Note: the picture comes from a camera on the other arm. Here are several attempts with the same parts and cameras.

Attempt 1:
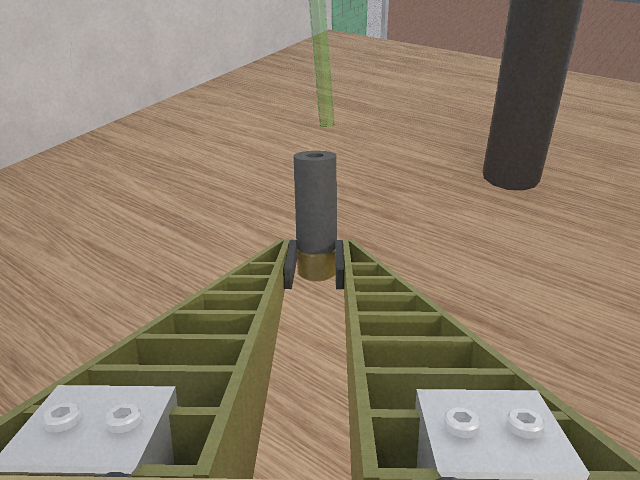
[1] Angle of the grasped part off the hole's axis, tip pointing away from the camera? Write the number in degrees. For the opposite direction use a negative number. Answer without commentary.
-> 0
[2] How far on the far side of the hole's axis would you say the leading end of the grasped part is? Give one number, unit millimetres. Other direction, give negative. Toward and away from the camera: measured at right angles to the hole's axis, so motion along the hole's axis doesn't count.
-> 7.4
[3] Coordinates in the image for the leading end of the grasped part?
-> [327, 125]
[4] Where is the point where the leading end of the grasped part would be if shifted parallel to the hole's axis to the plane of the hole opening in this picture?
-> [327, 150]
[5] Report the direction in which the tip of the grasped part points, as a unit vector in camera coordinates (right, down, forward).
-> [0.09, 0.92, 0.37]

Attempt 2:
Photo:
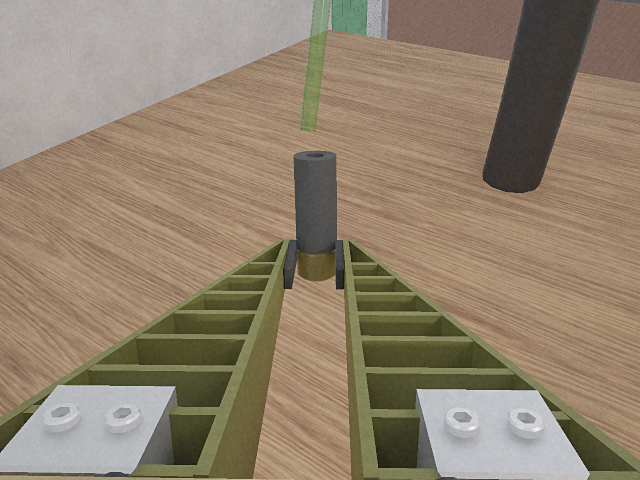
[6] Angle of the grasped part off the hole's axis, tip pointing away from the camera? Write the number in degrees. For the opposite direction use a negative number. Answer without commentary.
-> -3
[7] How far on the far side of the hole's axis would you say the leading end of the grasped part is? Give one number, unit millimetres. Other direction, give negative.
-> -0.3
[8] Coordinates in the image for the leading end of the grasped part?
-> [307, 130]
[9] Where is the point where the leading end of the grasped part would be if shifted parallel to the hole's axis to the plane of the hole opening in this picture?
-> [308, 155]
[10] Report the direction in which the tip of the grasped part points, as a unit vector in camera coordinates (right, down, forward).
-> [-0.12, 0.94, 0.33]

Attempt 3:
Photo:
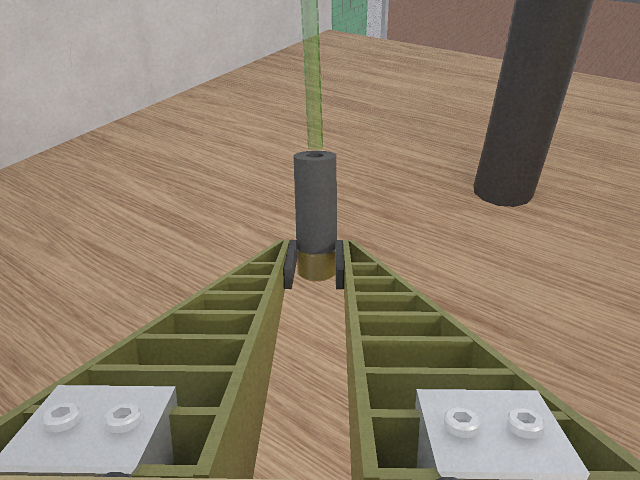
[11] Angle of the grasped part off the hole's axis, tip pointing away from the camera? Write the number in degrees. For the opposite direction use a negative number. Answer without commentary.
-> 4
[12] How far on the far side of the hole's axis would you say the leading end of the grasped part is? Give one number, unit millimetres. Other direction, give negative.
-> 3.3
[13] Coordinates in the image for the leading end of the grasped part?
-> [315, 147]
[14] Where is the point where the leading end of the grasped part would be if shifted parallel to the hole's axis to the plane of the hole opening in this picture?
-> [315, 152]
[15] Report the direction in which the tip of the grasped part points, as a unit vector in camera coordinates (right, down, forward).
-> [0.04, 0.90, 0.44]

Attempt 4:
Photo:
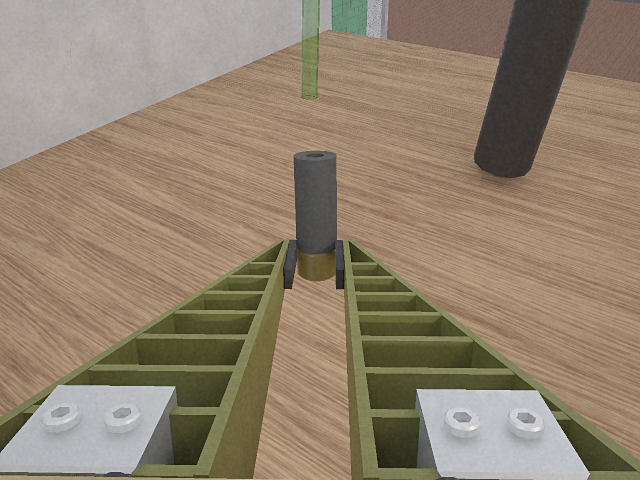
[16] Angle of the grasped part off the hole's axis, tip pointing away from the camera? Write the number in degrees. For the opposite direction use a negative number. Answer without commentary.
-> 6
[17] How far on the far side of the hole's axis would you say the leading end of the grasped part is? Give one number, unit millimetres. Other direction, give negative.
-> -0.9
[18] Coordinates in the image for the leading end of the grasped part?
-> [309, 97]
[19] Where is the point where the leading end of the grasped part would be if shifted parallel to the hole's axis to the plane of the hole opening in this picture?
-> [310, 156]
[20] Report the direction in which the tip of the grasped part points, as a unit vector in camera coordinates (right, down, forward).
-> [-0.03, 0.88, 0.48]

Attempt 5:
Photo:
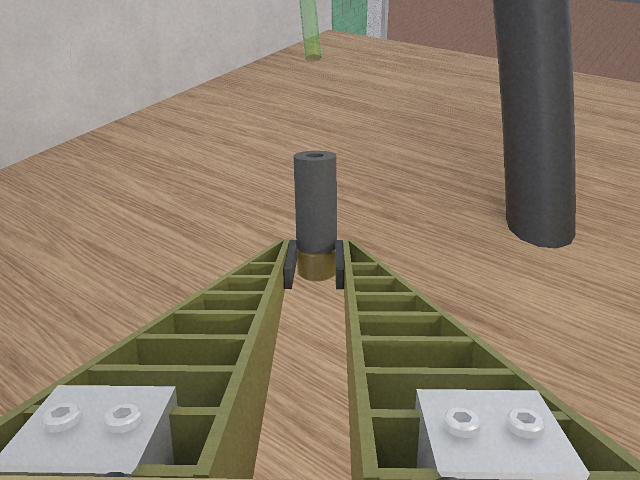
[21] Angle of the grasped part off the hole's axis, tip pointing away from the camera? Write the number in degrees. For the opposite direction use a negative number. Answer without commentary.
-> -29
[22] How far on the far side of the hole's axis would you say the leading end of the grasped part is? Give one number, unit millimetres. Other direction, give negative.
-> 0.0
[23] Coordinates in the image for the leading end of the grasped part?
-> [313, 58]
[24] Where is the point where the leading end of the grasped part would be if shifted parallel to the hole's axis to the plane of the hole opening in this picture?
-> [314, 155]
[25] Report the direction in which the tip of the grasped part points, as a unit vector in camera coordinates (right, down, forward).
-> [0.10, 0.99, -0.13]

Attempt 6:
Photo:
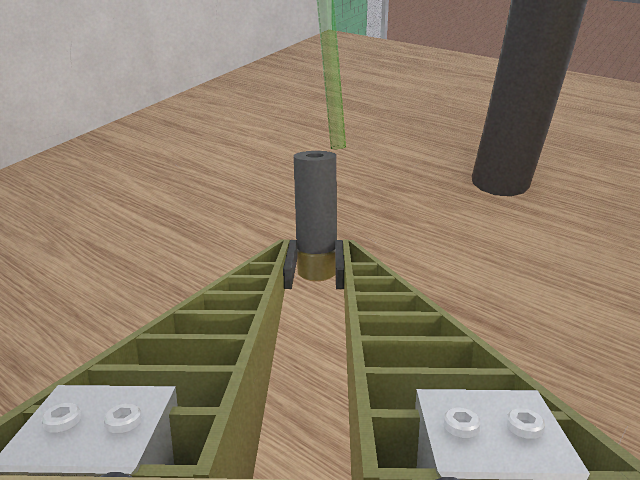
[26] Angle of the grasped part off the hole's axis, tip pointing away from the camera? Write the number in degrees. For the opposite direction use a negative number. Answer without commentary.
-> 1
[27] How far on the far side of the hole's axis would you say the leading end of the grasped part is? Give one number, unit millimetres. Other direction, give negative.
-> 1.7
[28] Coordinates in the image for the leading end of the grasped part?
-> [338, 147]
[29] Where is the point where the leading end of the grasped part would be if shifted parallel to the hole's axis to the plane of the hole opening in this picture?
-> [338, 153]
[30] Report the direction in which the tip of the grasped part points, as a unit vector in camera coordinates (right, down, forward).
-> [0.10, 0.92, 0.39]
